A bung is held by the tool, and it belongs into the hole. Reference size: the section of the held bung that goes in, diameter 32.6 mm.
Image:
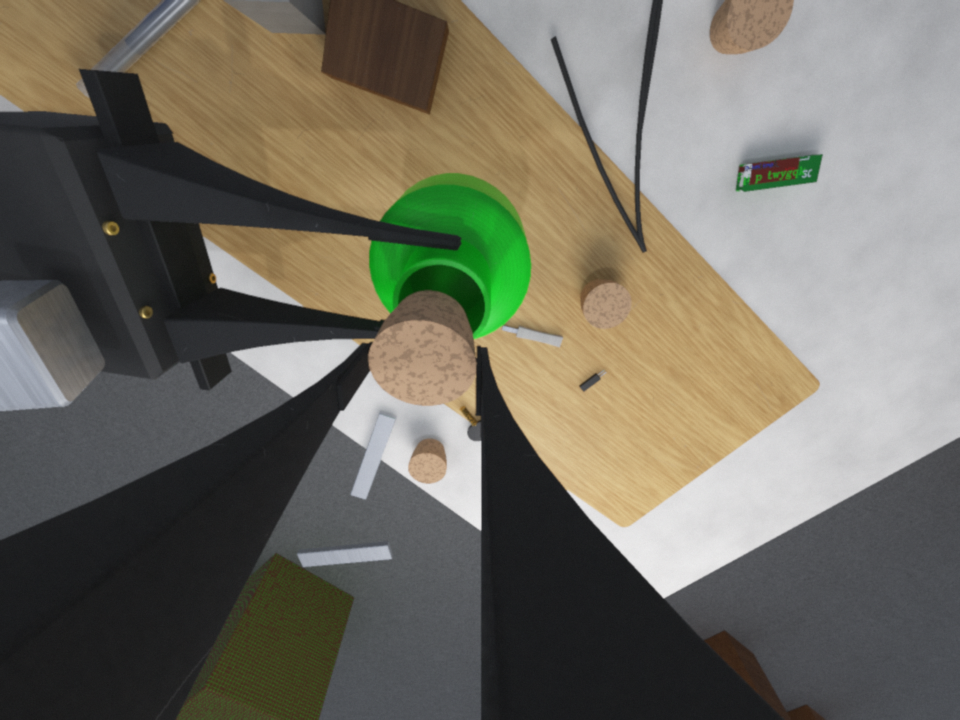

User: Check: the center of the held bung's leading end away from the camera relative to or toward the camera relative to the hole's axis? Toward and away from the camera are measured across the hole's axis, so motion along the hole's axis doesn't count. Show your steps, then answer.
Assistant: Leading end at (431, 323), hole at (441, 306)
Gap along the axis ≈ 4.6 mm
Pushed straight in, it lands at (432, 317)
Its miss has a component of 12.8 px away from the camera
Scale that way ≈ 2.36 px/mm
Offset = 12.8 / 2.36 = 5.4 mm
=> away
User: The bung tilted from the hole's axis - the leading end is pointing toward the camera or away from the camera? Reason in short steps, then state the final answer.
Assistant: If it were straight, the bung would be seen about 29° from end-on
It's seen about 32° from end-on
Its rear end leans 32 - 29 = 3° away from the camera, so its leading end points toward the camera
=> toward
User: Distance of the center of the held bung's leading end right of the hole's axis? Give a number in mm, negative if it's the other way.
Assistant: -2.2
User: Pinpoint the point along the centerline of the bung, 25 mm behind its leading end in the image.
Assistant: (423, 364)
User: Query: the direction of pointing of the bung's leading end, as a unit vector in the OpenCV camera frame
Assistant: [0.01, -0.60, 0.80]
